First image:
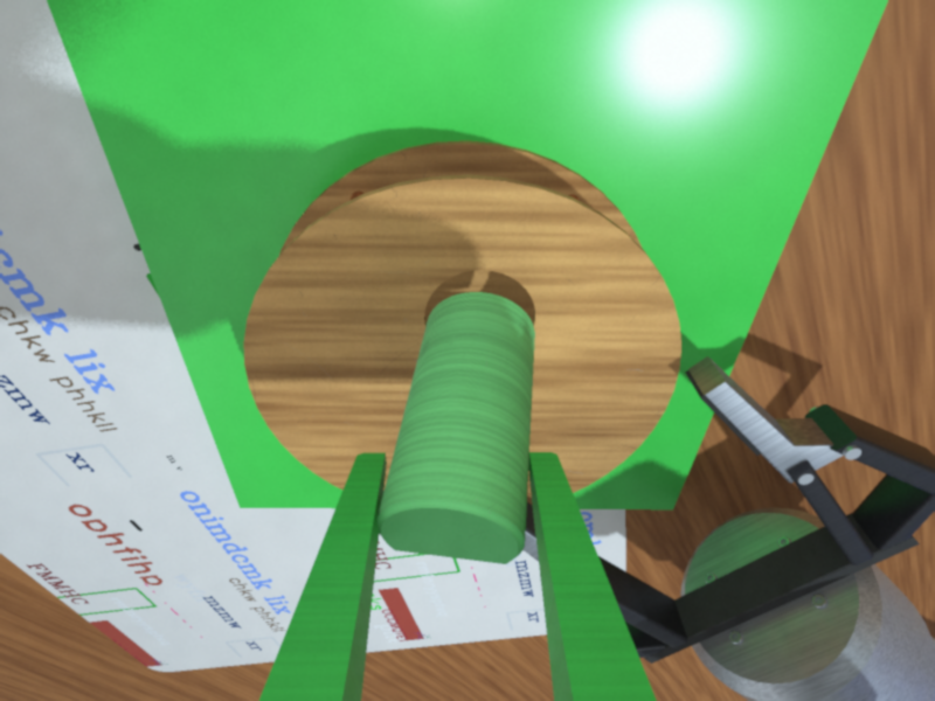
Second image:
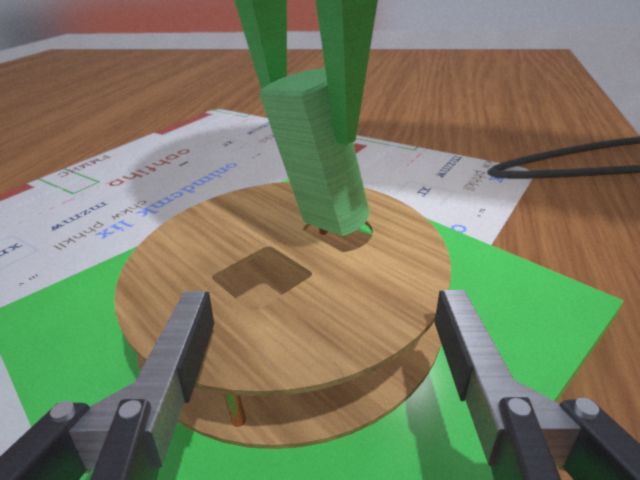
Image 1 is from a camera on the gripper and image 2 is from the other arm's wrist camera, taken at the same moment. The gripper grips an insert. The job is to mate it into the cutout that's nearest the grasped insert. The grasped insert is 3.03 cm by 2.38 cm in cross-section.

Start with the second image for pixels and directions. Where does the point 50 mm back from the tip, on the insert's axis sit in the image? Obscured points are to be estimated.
(304, 112)

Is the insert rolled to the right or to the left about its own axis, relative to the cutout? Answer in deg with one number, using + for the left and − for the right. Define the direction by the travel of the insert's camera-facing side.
-1

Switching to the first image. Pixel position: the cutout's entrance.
(479, 319)

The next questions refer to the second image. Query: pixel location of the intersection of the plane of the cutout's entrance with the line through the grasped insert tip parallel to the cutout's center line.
(337, 231)

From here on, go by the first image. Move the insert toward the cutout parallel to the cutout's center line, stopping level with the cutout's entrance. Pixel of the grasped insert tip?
(480, 319)

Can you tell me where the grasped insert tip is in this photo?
(480, 331)

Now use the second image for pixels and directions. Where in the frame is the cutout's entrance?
(337, 231)

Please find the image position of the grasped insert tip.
(336, 220)

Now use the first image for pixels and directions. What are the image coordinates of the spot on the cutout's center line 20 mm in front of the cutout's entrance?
(482, 362)

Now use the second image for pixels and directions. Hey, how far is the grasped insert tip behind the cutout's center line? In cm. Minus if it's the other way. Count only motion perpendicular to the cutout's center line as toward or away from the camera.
0.00

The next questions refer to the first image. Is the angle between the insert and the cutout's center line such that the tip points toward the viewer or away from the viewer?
Toward

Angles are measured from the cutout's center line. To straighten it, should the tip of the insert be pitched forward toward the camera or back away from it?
The tip should be pitched back away from the camera.
